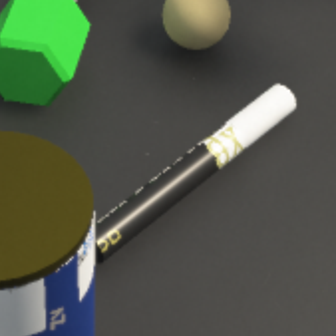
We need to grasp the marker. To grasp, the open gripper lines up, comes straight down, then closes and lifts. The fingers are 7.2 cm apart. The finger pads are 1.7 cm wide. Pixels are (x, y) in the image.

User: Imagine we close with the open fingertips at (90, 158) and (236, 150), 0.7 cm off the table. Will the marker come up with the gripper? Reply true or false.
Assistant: false
